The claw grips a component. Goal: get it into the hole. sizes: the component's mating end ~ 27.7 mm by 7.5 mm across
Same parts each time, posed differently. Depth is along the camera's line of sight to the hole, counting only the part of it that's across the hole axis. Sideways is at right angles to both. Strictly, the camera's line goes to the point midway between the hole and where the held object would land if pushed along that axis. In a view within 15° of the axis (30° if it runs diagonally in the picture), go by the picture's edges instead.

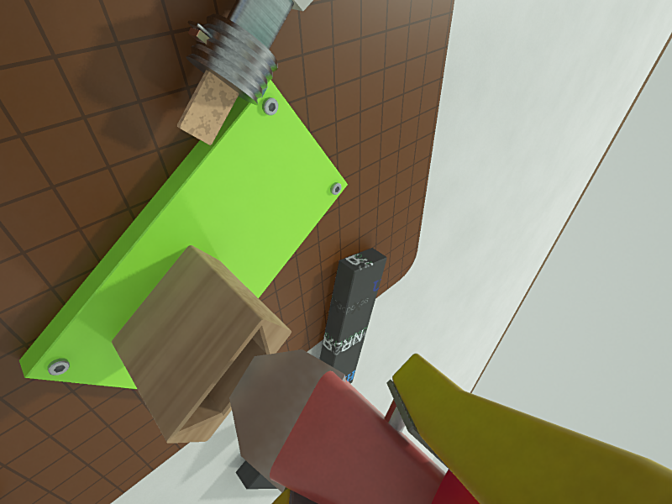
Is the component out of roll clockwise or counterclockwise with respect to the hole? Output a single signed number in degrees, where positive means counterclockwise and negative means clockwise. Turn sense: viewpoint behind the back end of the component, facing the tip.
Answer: -6

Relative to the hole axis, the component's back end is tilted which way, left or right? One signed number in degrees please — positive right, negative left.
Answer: 12
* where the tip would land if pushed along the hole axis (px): (241, 373)

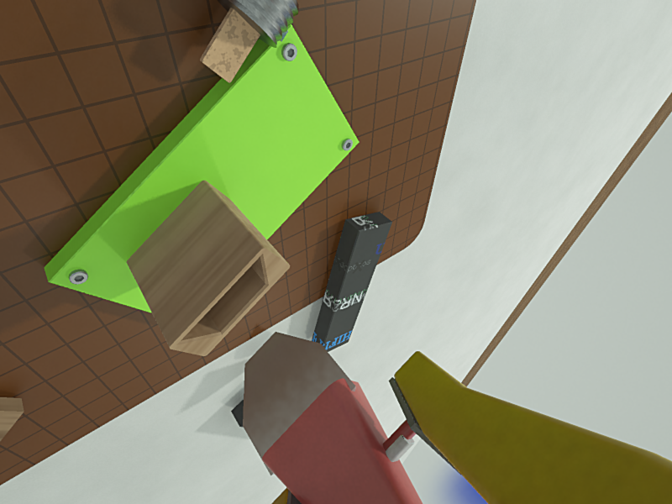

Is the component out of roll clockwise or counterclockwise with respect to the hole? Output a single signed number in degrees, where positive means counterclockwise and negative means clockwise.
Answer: 0

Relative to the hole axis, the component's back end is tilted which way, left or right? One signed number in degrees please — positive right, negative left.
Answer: 0
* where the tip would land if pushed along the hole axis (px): (233, 305)

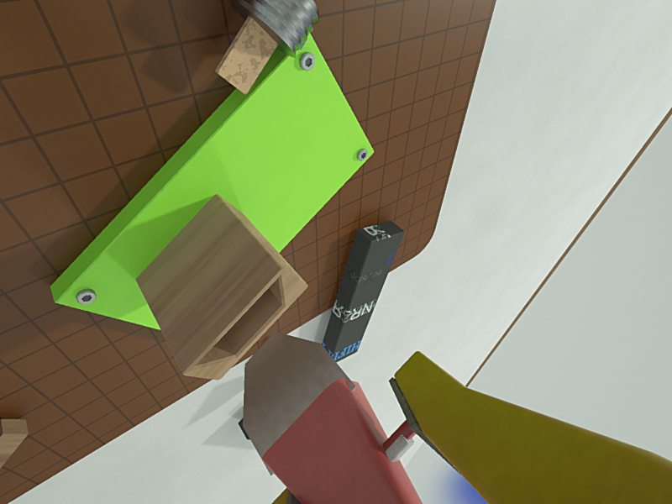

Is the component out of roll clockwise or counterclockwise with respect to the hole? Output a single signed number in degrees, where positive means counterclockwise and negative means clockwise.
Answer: 0

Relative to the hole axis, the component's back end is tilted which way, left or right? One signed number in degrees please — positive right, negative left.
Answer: 0
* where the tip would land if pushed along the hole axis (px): (248, 327)

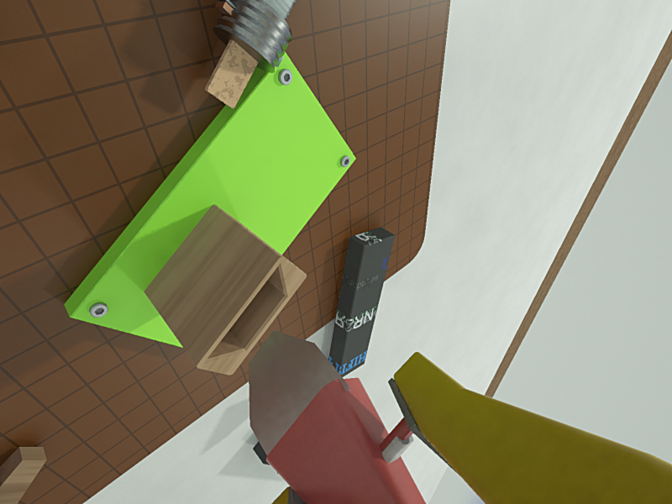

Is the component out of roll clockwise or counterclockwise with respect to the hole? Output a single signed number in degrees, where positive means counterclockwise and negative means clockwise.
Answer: 11

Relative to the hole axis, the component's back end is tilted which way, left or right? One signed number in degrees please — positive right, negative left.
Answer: -6
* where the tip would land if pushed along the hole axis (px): (241, 321)

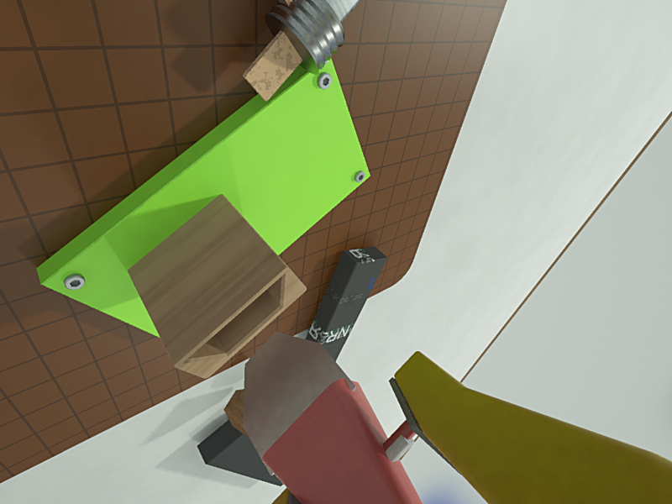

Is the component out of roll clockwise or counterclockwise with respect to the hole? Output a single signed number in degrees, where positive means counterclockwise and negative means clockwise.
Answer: 9

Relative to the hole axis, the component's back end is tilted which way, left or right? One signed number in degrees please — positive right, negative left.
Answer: 0
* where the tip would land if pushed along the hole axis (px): (247, 326)

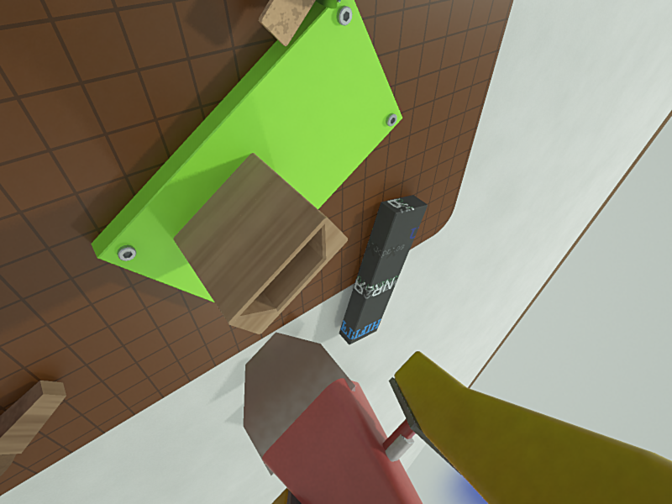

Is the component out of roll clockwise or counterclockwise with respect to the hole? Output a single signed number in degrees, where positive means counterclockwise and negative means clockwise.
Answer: -1

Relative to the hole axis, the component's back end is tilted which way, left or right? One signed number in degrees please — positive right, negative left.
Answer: 0
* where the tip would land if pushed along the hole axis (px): (248, 326)

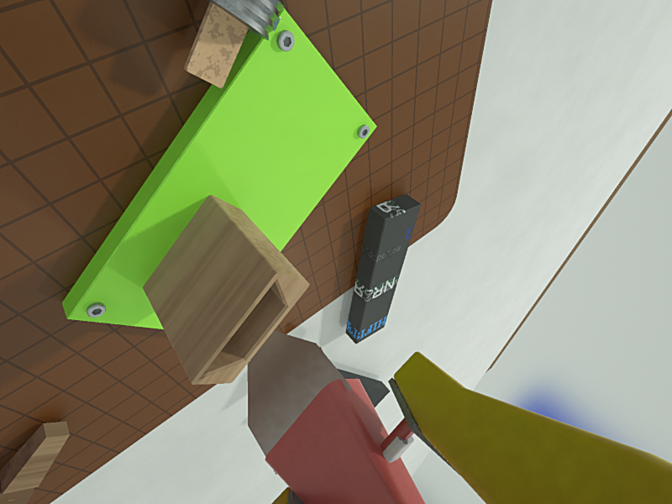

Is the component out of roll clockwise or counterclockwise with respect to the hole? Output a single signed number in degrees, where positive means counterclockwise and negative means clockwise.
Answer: 0

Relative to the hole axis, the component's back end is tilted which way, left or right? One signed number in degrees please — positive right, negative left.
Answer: 0
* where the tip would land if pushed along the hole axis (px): (254, 332)

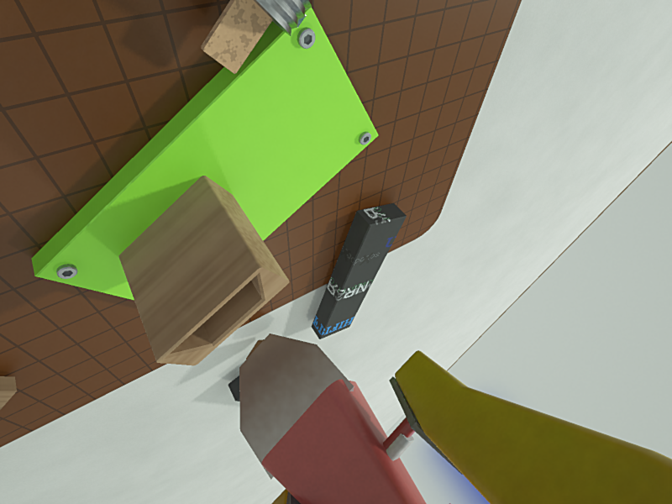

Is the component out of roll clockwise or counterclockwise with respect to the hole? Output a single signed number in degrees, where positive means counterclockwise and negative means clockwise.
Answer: -2

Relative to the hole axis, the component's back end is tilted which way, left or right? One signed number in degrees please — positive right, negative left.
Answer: 8
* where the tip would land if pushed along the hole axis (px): (238, 314)
